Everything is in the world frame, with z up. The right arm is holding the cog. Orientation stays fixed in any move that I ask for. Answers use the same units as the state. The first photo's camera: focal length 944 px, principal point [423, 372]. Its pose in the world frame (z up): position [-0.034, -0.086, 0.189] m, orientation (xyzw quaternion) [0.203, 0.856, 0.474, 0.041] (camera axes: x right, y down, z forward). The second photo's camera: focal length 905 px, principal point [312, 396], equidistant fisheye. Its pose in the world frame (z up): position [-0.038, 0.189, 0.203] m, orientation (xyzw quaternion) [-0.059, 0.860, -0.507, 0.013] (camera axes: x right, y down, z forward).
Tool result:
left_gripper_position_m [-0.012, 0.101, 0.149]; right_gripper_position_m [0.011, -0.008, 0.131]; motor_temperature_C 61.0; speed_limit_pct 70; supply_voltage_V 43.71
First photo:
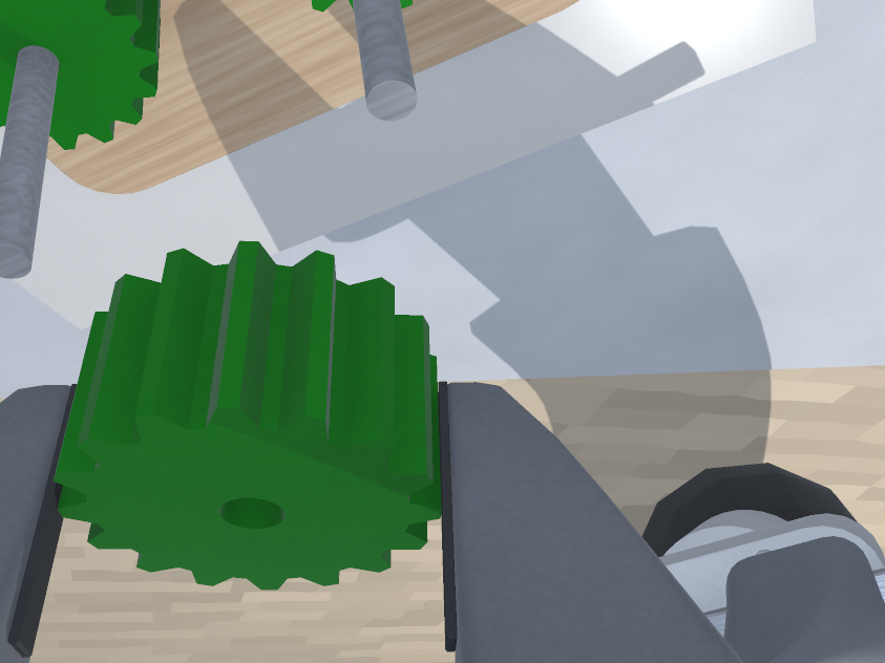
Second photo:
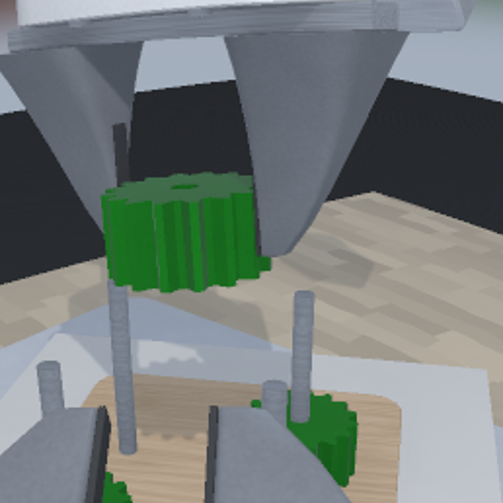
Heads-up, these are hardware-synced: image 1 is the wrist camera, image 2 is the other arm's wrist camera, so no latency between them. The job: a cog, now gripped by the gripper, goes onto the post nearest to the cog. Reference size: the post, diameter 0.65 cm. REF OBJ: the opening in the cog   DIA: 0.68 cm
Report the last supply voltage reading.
43.71 V
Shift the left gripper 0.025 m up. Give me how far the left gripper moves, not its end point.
[0.000, 0.000, 0.025]
